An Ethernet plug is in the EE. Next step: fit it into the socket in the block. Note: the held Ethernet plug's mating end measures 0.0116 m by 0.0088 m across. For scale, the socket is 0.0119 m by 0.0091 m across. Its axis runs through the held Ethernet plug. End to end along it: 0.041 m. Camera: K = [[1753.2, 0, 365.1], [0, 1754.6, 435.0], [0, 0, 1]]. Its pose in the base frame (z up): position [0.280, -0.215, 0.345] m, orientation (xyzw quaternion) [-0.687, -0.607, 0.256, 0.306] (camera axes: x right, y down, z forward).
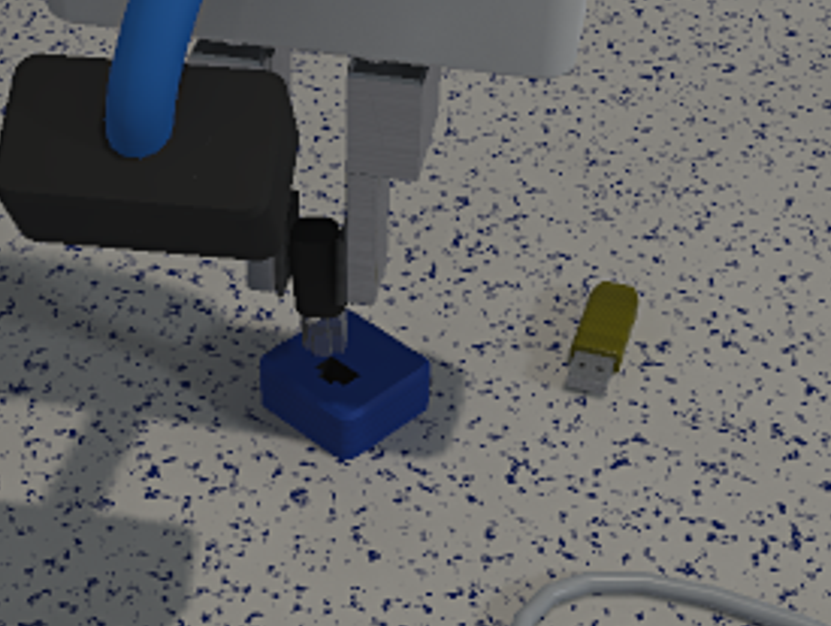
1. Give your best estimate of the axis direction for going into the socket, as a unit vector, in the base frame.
[0.00, 0.00, -1.00]

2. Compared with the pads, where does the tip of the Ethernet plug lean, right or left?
Right

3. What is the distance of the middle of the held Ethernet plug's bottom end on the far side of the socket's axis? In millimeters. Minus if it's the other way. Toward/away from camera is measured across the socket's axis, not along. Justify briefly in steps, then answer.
Tip at (326, 343), socket at (337, 371)
Gap along the axis ≈ 7.6 mm
Pushed straight in, it lands at (325, 364)
Its miss has a component of 6.7 px to the far side
Scale that way ≈ 2.28 px/mm
Offset = 6.7 / 2.28 = 2.9 mm
Answer: 2.9

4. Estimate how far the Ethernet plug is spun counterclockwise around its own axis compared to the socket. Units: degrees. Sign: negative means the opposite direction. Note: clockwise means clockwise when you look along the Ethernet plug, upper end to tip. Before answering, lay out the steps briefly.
Across its tip, its midline runs from (306, 342) to (346, 345)
Matched to the socket, that would run from (311, 334) to (340, 352)
So it's rolled about 34° counterclockwise
Answer: 34

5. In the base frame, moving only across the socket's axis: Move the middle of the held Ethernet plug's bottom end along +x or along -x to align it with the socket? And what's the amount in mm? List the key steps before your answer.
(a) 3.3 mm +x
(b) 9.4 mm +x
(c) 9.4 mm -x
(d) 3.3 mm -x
Move right ≈ 3.4 mm, along [0.12, 0.99, 0.00]
Move to the far side ≈ -2.9 mm, along [-0.99, 0.12, 0.00]
x: 3.4 × 0.12 + -2.9 × -0.99 = 3.3 mm
Answer: a

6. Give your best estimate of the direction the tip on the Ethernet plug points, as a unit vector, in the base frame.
[-0.02, 0.08, -1.00]
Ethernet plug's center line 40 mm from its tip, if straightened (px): (326, 229)
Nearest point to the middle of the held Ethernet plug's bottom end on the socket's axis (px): (338, 350)
